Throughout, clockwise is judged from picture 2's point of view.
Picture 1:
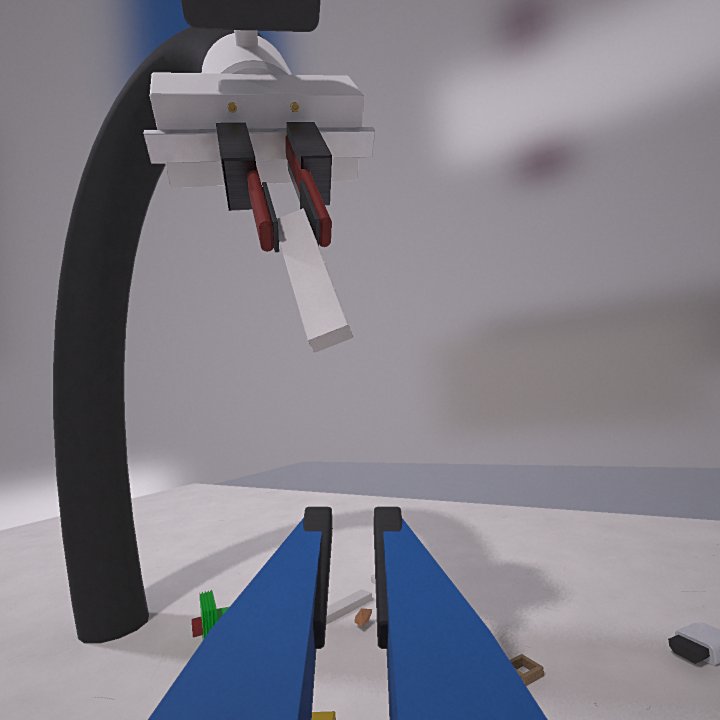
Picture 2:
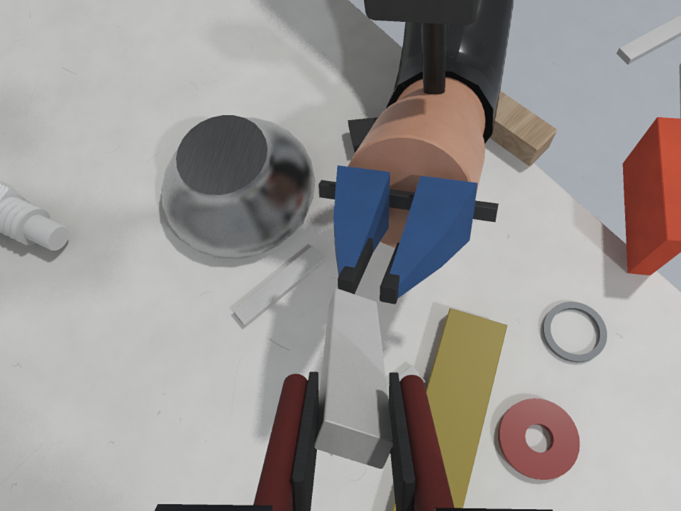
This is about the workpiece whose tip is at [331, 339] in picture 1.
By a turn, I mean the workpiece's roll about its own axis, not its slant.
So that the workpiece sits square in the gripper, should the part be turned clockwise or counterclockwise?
counterclockwise
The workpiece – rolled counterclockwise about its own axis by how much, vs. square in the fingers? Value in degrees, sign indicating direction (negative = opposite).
-20
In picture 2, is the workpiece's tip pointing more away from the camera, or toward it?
away
